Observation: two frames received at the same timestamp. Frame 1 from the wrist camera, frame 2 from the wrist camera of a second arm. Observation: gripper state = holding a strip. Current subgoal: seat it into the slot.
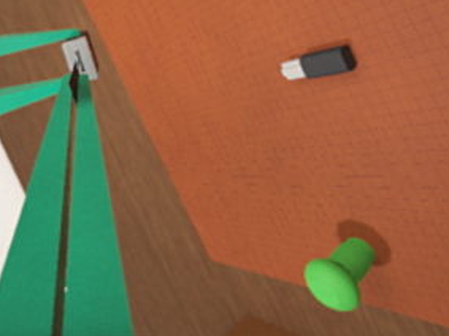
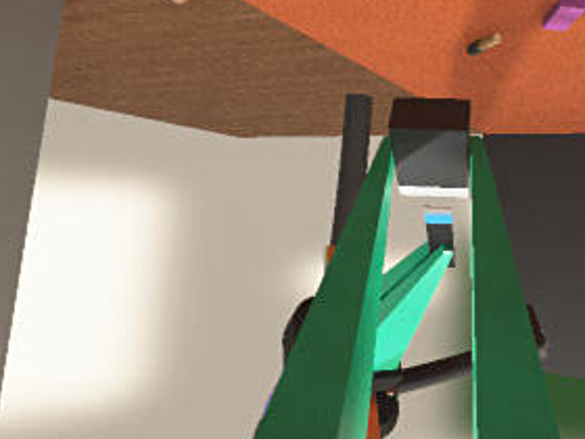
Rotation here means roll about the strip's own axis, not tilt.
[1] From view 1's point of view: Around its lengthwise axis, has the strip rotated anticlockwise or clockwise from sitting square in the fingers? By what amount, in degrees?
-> Anticlockwise, 16 deg
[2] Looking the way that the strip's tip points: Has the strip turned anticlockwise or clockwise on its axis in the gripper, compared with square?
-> Anticlockwise
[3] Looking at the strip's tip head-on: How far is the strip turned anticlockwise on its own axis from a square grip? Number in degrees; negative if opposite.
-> -16
